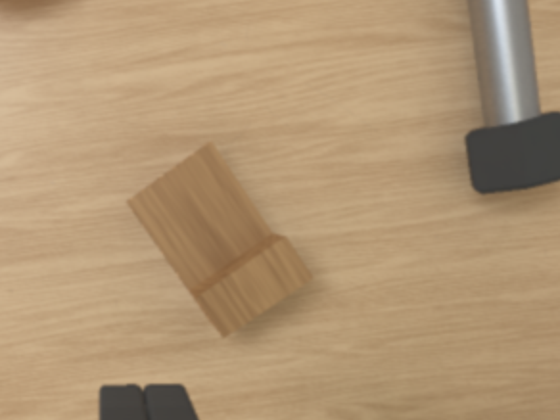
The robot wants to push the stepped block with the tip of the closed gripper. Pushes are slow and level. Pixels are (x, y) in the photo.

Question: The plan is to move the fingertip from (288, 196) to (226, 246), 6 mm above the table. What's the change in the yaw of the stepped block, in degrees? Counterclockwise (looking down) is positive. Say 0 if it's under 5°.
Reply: 0
